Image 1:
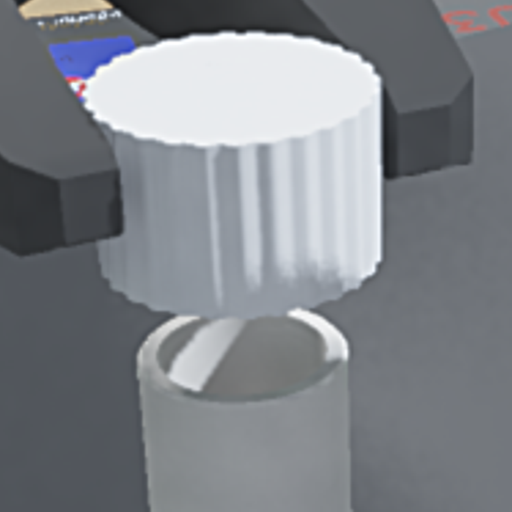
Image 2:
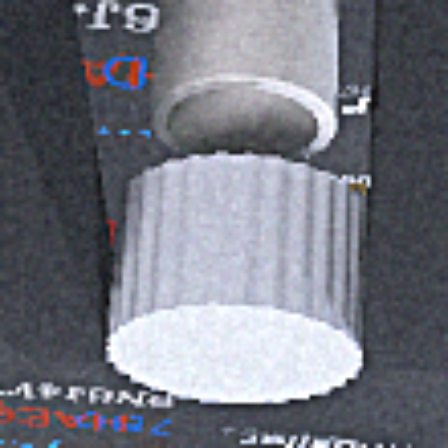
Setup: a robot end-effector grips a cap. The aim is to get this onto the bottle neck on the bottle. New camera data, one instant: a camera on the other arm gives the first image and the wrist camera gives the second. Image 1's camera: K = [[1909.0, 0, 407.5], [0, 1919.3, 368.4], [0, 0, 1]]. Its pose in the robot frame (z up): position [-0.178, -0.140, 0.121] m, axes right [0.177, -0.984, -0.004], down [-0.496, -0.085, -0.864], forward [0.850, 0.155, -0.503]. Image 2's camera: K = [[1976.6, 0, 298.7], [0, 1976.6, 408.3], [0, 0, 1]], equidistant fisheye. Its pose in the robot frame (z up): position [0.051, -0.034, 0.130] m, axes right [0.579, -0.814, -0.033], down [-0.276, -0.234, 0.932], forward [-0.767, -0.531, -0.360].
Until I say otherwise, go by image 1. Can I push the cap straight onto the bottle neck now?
Yes. It's lined up and straight, so push it straight on.
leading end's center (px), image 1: (241, 252)
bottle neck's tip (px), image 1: (242, 350)
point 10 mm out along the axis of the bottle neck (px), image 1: (235, 222)
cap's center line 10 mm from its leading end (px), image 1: (233, 116)
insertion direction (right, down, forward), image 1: [0.00, 0.86, 0.50]
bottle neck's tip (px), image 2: (242, 126)
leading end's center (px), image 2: (241, 212)
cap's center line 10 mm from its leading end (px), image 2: (235, 330)
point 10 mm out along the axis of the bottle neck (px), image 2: (236, 239)
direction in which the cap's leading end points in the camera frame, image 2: [0.03, -0.93, 0.36]
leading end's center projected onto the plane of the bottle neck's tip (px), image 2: (246, 126)
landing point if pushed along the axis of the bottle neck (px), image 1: (246, 349)
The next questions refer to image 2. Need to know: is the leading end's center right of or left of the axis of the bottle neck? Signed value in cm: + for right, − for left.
0.0
